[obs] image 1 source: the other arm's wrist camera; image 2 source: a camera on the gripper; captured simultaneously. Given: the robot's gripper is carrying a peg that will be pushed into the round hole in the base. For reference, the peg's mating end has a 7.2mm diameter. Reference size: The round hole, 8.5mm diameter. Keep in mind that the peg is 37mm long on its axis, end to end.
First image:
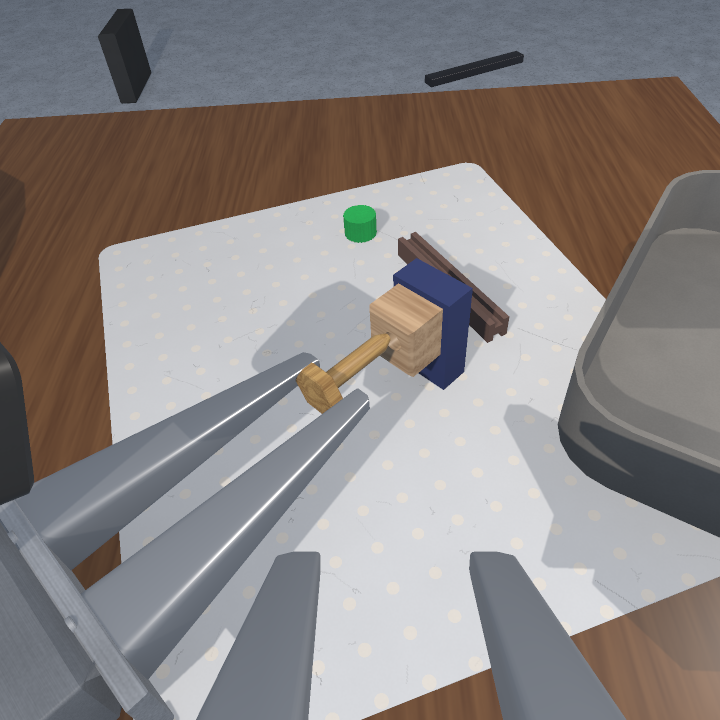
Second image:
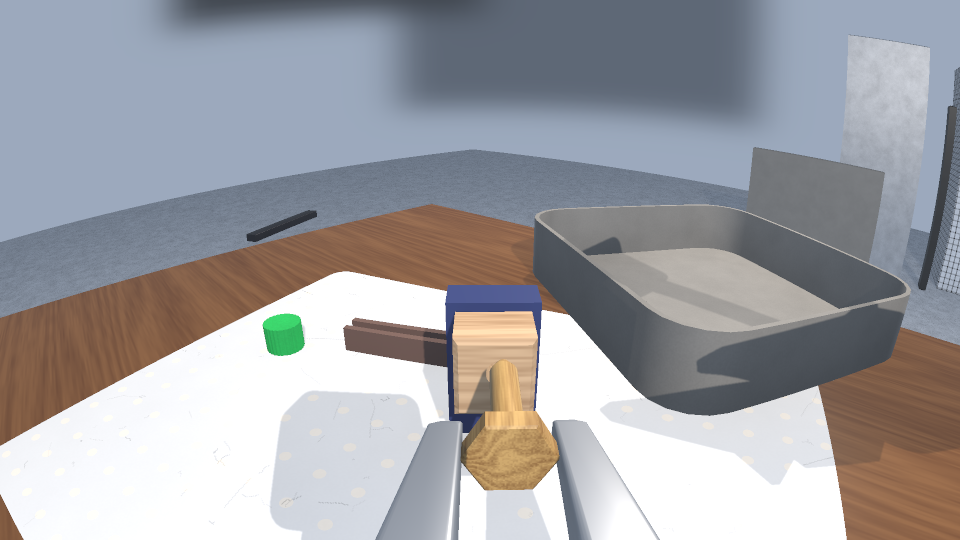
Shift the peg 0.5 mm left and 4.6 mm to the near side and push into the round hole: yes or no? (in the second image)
No. That move goes the wrong way. Move the peg 0.5 mm left and 4.6 mm to the far side. Then push it straight in.
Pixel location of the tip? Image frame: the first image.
(387, 337)
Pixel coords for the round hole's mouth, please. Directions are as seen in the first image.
(392, 341)
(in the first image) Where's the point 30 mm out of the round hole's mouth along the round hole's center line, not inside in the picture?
(335, 386)
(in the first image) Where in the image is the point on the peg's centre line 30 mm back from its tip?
(328, 382)
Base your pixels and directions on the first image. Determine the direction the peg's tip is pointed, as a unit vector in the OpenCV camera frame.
[0.70, -0.55, 0.45]
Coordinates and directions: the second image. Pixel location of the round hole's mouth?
(501, 373)
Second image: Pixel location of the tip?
(502, 364)
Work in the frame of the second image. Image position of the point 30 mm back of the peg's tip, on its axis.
(508, 438)
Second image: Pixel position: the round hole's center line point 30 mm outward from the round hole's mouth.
(506, 445)
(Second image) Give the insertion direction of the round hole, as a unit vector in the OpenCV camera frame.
[0.00, -0.34, 0.94]
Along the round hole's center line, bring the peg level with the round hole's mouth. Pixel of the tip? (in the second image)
(502, 359)
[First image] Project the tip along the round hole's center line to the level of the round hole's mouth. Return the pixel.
(392, 333)
